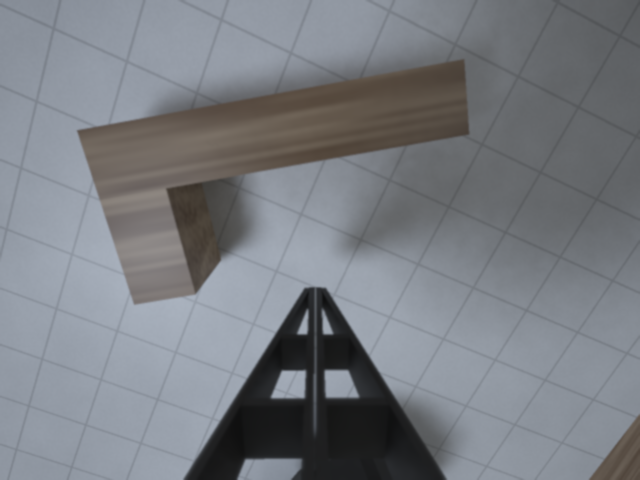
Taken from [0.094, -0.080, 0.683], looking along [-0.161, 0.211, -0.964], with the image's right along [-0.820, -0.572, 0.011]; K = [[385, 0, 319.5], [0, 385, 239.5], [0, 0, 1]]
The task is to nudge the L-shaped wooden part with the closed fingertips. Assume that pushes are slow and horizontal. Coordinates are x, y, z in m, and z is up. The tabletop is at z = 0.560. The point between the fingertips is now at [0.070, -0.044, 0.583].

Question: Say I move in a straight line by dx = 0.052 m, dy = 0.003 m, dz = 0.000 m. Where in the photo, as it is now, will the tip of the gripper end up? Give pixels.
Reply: [143, 198]

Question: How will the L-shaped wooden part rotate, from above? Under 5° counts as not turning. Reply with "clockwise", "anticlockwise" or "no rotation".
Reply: clockwise

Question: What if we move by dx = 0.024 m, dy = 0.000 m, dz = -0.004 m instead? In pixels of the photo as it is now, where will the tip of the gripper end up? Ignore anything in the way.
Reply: [243, 242]
